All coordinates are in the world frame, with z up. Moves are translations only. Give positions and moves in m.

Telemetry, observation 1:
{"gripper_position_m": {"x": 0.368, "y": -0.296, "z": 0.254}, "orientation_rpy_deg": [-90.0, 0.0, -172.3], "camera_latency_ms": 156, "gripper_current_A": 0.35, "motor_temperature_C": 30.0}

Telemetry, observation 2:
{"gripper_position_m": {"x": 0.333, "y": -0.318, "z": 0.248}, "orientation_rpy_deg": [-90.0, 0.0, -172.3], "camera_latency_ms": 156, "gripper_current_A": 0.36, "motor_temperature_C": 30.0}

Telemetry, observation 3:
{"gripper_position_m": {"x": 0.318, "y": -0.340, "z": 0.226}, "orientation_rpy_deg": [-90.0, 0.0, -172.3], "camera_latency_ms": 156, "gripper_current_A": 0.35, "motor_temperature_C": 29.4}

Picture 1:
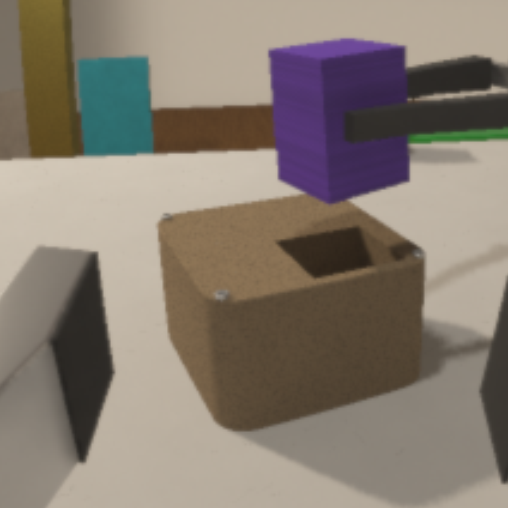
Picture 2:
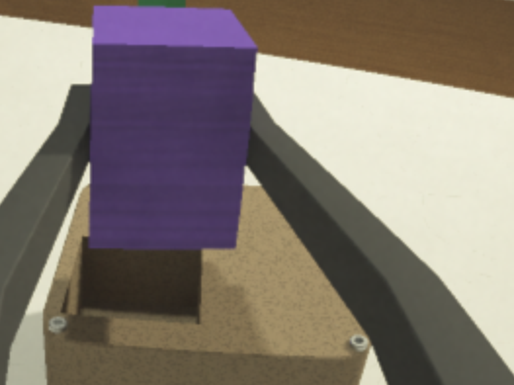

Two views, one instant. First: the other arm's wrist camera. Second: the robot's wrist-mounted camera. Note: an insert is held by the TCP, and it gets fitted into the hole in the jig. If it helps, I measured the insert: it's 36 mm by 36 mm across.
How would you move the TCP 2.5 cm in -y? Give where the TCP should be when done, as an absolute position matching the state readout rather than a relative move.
{"x": 0.318, "y": -0.365, "z": 0.226}

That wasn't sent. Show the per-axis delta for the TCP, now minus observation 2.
{"x": -0.015, "y": -0.022, "z": -0.022}
